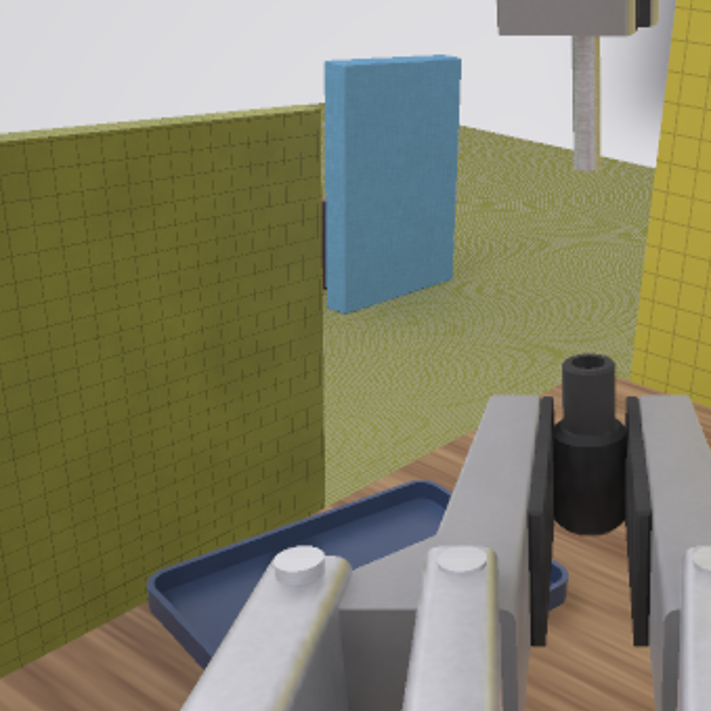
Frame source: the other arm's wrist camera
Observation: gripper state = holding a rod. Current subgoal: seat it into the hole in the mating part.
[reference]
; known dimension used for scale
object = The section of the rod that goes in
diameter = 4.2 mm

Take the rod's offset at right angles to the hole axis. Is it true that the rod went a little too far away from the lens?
Yes
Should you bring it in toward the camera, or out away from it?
In toward the camera
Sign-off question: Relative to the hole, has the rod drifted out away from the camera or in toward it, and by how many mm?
Out away from the camera, 30.7 mm
